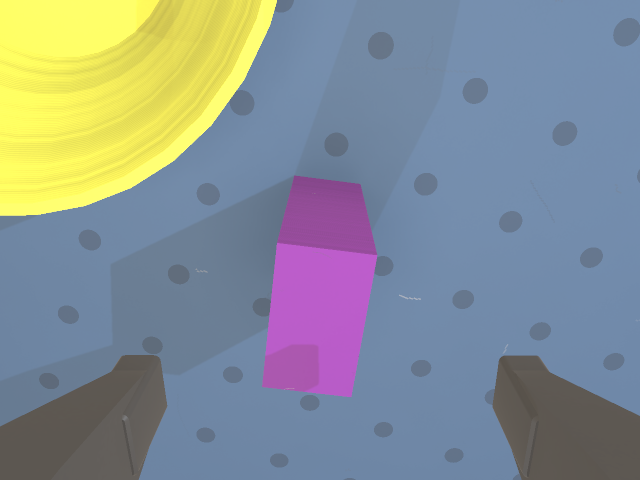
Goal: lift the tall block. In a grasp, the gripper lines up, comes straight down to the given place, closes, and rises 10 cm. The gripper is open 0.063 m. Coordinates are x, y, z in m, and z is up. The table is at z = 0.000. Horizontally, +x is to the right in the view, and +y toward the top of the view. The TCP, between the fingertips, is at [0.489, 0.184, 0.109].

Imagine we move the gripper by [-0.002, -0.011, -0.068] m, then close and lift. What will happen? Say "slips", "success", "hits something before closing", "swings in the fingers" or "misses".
success

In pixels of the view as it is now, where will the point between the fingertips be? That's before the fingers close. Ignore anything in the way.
[321, 279]

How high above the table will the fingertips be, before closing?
0.042 m
